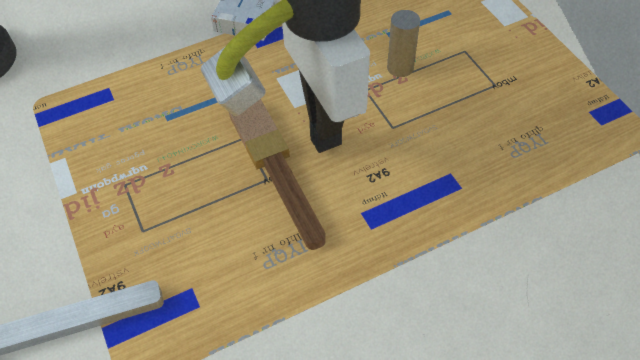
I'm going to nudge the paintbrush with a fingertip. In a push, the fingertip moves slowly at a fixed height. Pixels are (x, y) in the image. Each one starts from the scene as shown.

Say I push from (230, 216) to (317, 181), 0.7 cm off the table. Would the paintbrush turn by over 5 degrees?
Yes

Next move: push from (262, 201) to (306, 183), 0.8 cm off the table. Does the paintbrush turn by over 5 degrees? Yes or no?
Yes

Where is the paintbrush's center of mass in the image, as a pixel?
(274, 161)
